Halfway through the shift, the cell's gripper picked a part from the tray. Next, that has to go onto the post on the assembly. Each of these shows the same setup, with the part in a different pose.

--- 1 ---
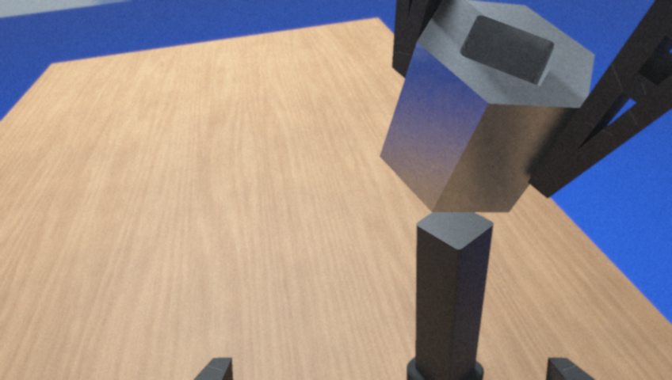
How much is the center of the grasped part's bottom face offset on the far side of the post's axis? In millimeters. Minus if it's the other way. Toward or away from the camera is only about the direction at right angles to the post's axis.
-6
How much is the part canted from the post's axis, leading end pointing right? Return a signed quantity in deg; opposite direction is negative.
-17
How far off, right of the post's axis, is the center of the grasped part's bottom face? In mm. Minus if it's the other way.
-1
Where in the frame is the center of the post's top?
(454, 223)

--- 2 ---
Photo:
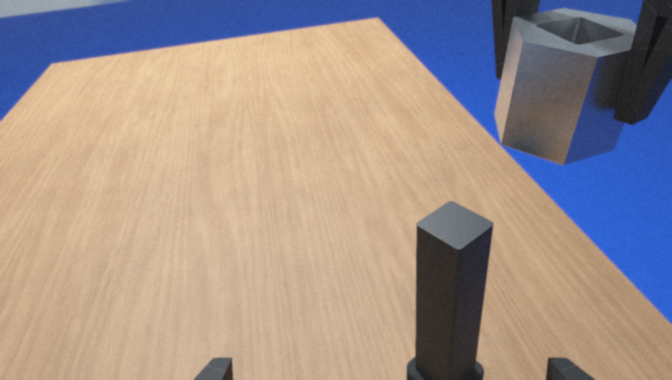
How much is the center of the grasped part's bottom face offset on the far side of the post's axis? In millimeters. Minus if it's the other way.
29
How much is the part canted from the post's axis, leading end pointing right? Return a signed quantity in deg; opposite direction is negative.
-4
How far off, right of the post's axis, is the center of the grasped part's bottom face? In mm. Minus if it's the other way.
19
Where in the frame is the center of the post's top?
(454, 223)

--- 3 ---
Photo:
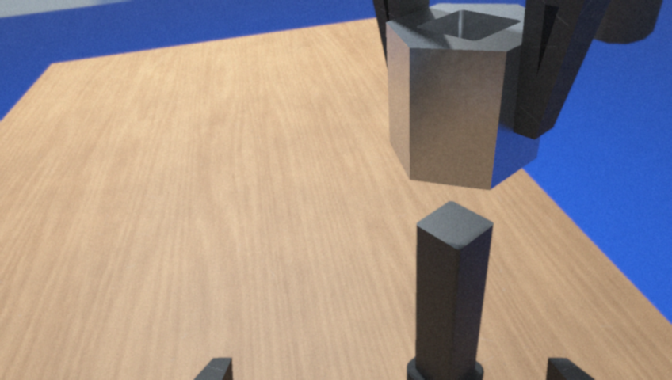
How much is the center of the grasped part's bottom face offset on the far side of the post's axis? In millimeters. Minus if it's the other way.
0
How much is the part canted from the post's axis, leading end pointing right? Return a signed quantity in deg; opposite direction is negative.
0
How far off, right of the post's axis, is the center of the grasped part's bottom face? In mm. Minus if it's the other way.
0
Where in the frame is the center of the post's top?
(454, 223)

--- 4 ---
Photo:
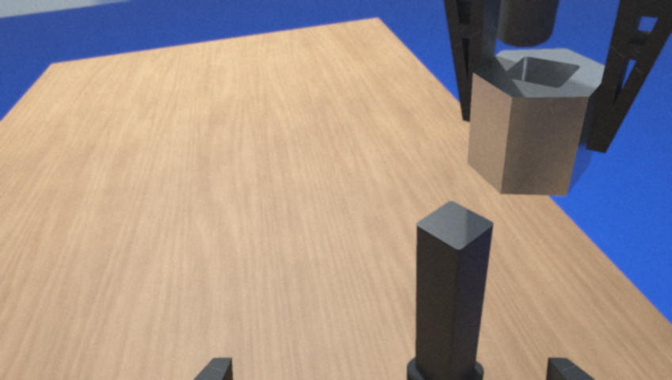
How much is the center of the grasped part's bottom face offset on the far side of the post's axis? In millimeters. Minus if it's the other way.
25
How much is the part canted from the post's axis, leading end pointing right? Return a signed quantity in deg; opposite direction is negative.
1
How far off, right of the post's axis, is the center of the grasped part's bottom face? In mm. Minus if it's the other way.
15
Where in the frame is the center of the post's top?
(454, 223)
